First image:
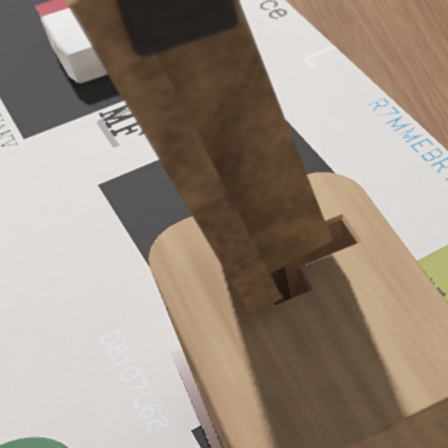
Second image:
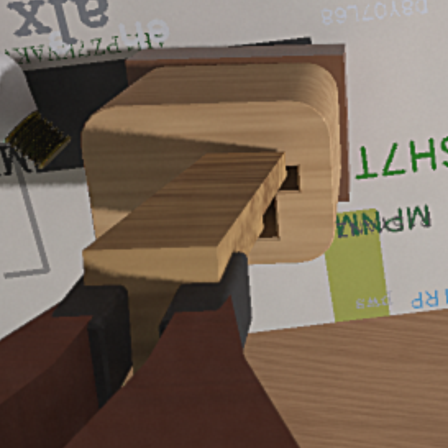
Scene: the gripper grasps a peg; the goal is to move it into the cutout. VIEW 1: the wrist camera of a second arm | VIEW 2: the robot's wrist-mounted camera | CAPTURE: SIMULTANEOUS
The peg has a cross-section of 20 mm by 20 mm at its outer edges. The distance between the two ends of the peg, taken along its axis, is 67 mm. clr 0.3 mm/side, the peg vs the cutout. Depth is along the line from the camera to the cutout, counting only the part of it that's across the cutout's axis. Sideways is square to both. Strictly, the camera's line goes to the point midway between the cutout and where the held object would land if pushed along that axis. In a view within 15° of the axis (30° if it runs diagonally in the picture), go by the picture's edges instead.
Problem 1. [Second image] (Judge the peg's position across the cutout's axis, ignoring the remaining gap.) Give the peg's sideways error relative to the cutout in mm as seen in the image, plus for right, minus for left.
-4 mm

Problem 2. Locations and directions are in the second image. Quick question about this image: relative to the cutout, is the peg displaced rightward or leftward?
It's displaced leftward.

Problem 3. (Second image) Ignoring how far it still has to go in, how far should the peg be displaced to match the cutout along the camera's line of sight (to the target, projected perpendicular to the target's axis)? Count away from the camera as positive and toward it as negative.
+4 mm

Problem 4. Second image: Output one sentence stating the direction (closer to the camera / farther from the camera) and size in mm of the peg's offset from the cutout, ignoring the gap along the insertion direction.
The peg is 4 mm closer to the camera.

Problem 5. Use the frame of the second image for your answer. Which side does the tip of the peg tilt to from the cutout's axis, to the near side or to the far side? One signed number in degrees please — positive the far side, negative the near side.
8

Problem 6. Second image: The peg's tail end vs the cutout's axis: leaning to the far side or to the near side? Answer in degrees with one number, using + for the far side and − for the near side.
-8

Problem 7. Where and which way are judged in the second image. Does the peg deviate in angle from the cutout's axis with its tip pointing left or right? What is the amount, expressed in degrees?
Right, 5 degrees
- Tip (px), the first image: (278, 252)
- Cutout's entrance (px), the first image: (302, 247)
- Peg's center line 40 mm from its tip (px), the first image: (202, 96)
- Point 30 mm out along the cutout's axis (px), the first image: (281, 127)
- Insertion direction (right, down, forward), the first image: [0.03, 0.64, 0.77]
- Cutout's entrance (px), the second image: (259, 204)
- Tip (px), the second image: (247, 190)
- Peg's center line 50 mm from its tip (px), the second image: (188, 267)
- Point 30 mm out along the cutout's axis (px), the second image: (237, 266)
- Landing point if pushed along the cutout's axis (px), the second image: (250, 185)
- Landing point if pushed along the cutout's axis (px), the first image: (281, 265)

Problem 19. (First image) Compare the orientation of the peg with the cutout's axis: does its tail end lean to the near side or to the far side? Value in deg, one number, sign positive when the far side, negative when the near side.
-4

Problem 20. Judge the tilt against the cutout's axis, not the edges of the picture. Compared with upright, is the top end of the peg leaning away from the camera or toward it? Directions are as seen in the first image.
toward

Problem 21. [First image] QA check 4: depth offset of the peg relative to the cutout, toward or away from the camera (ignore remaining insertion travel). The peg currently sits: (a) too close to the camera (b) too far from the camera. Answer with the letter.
a

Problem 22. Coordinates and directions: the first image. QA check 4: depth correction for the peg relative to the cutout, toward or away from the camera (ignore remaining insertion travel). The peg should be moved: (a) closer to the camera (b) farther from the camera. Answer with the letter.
b
